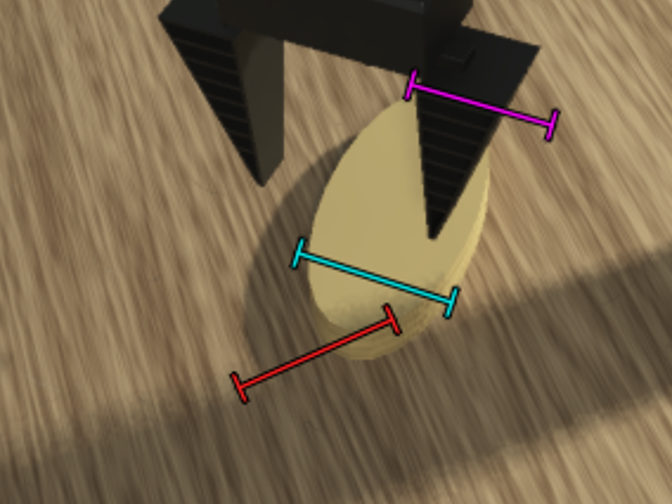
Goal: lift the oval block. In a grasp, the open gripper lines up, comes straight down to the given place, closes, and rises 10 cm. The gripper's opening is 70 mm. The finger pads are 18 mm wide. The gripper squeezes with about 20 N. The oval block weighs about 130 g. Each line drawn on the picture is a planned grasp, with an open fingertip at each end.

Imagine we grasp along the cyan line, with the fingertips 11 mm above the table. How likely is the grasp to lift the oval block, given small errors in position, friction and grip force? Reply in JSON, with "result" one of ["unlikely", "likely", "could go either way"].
{"result": "likely"}
